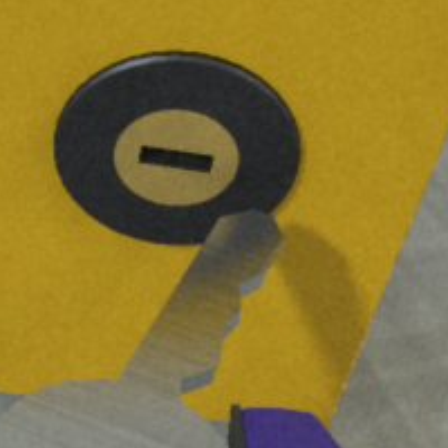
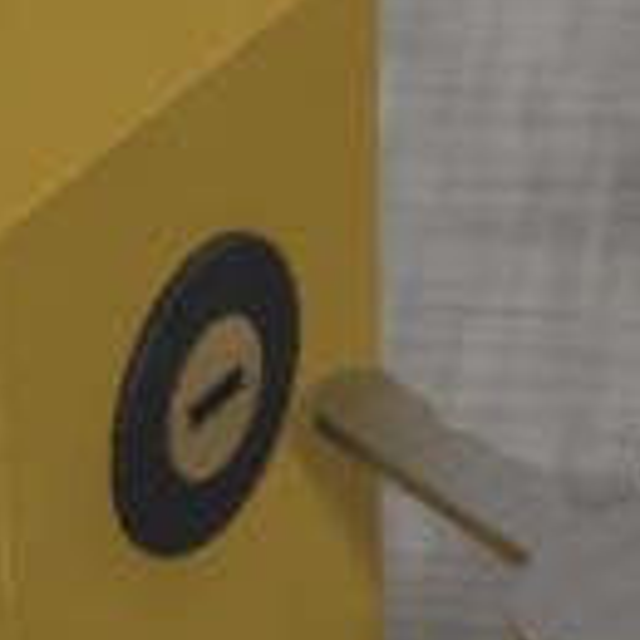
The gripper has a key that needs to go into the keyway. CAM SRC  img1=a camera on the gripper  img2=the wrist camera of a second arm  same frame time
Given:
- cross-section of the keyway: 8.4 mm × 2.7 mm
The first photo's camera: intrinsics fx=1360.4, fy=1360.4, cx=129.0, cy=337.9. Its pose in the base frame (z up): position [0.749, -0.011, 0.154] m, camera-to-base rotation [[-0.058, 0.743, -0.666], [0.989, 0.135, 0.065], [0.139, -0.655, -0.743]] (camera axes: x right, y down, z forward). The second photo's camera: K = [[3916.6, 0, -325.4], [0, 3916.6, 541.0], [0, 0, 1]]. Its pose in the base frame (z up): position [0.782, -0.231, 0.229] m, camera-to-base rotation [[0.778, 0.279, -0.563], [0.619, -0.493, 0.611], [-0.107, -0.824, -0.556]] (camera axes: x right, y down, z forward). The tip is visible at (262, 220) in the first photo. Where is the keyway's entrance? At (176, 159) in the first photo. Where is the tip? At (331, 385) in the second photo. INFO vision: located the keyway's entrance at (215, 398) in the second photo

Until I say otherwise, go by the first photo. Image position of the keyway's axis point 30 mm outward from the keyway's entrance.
(165, 357)

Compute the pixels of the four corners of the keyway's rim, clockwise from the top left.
(141, 144), (214, 155), (210, 173), (137, 162)

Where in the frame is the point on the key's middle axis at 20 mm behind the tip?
(194, 332)

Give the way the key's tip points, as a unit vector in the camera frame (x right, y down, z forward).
[0.41, -0.64, 0.65]

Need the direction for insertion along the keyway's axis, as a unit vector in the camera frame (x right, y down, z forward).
[0.06, -0.74, 0.67]

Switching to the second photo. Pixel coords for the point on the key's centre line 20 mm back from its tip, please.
(485, 486)

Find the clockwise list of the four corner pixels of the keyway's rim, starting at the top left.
(187, 408), (241, 361), (242, 388), (188, 435)

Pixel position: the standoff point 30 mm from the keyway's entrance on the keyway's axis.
(540, 496)

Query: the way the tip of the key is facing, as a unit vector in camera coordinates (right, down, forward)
[-0.50, -0.44, 0.75]

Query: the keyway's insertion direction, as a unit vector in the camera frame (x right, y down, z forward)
[-0.78, -0.28, 0.56]

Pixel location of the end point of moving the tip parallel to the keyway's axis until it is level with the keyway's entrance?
(282, 371)

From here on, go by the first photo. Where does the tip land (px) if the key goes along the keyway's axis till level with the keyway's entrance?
(261, 192)

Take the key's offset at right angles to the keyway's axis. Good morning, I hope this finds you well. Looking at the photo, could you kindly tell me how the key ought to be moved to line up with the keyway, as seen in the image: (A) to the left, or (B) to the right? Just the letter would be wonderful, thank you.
A

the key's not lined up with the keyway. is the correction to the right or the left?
to the left

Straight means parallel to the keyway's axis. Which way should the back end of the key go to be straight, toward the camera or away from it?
Away from the camera, by 4°.

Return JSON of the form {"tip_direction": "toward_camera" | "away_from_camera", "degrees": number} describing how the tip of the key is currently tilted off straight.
{"tip_direction": "away_from_camera", "degrees": 4}

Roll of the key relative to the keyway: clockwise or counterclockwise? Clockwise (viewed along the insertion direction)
counterclockwise

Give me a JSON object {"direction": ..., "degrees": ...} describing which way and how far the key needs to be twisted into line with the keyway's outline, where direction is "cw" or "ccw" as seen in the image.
{"direction": "cw", "degrees": 6}

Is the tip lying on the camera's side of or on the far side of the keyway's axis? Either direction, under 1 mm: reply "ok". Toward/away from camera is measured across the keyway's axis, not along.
far side

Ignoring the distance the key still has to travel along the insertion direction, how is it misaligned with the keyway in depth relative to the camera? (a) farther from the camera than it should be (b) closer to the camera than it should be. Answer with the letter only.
a

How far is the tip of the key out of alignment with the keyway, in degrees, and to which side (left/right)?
21 degrees, right
